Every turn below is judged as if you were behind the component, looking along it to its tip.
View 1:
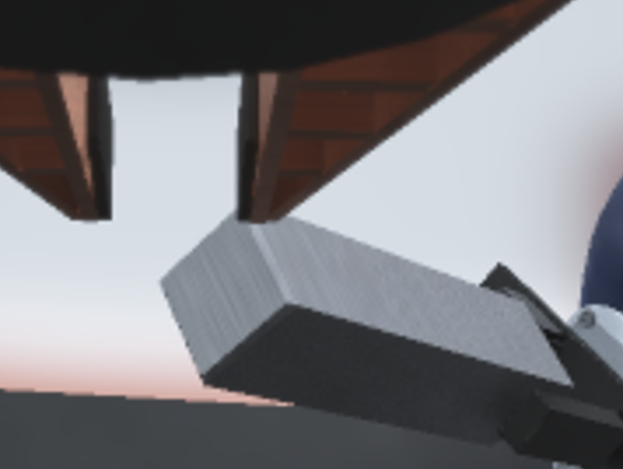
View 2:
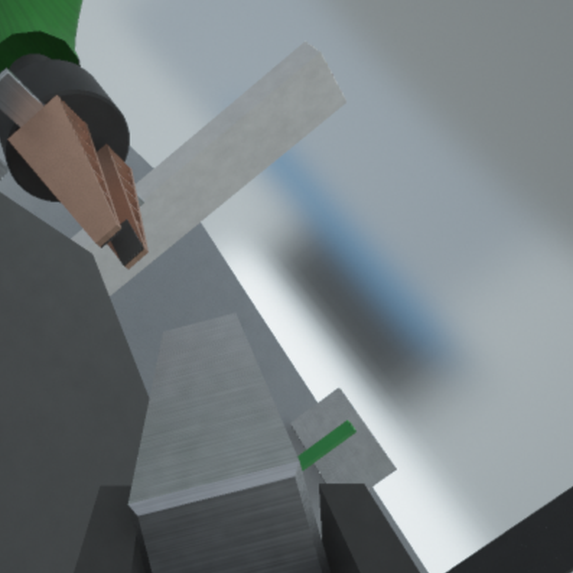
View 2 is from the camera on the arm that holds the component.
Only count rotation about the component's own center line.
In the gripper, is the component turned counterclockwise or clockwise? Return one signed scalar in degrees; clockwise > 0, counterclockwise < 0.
-13.2
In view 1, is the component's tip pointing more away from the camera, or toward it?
Toward
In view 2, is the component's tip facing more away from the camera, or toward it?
Away
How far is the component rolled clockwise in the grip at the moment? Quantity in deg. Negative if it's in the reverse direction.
-13.2
